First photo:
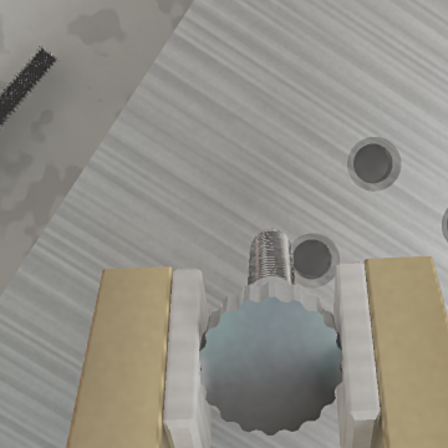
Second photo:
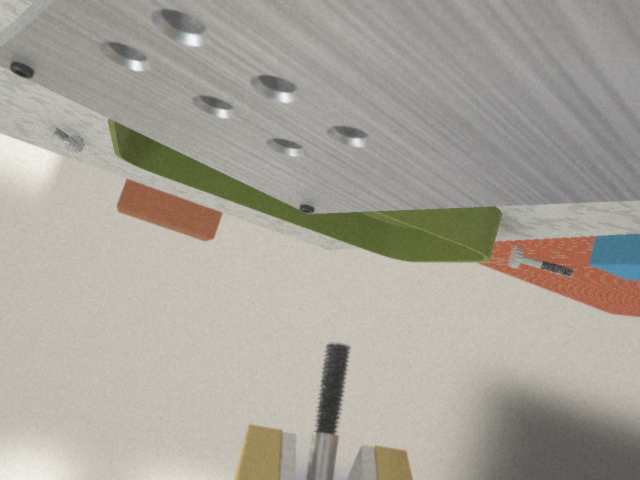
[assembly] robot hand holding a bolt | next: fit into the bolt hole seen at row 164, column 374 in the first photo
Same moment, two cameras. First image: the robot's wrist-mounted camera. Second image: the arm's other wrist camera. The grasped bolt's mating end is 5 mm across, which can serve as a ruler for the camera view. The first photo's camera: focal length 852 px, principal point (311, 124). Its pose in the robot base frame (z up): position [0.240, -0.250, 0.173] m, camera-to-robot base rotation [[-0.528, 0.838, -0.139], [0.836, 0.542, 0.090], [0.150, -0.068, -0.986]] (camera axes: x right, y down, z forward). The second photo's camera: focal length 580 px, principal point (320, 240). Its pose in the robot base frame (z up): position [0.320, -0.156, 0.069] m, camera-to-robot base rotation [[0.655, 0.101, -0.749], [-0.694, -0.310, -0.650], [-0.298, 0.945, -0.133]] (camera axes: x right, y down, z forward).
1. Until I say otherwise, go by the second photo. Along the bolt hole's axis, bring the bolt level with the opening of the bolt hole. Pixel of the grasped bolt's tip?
(379, 162)
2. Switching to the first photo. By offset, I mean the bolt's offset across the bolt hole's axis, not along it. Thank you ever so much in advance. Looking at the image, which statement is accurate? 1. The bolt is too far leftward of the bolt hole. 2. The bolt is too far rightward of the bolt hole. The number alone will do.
1
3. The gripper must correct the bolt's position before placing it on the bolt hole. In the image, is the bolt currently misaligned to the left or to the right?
To the left
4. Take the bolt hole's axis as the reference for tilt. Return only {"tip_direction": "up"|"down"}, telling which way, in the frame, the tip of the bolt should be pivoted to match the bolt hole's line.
{"tip_direction": "down"}
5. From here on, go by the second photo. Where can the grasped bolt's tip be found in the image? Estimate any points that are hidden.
(338, 344)
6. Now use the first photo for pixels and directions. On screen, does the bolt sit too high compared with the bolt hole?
No
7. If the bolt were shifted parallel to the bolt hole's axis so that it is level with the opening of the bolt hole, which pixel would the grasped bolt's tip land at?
(259, 210)
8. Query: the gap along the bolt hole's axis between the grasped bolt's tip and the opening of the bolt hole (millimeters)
37.9 mm
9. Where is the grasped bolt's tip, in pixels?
(271, 248)
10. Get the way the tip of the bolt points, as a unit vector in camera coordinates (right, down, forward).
[-0.05, -0.16, 0.99]
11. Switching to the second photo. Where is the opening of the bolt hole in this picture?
(286, 147)
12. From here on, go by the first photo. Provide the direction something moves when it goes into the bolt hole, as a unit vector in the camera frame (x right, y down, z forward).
[-0.10, -0.02, 1.00]
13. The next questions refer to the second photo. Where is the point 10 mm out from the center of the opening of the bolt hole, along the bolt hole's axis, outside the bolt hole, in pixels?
(275, 191)
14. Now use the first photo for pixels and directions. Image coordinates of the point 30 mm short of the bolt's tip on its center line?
(271, 359)
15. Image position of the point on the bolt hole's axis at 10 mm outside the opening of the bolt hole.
(385, 168)
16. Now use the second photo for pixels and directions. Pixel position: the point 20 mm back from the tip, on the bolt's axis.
(322, 454)
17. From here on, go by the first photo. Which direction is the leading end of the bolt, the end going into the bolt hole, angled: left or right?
right
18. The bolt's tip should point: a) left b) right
a
